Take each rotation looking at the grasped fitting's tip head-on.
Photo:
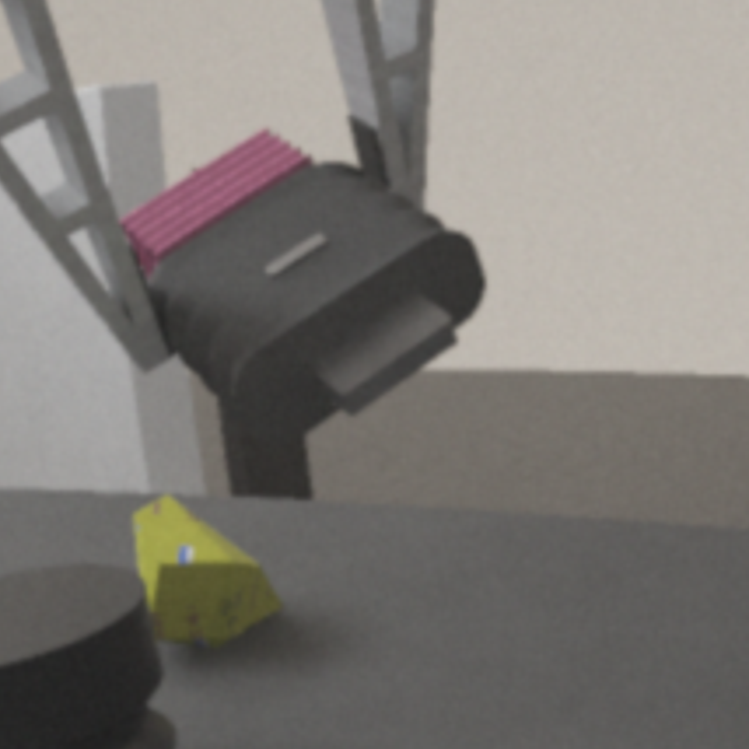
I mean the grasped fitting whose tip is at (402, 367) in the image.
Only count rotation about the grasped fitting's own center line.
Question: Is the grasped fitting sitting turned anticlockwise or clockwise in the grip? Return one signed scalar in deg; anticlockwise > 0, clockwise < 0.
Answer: 7
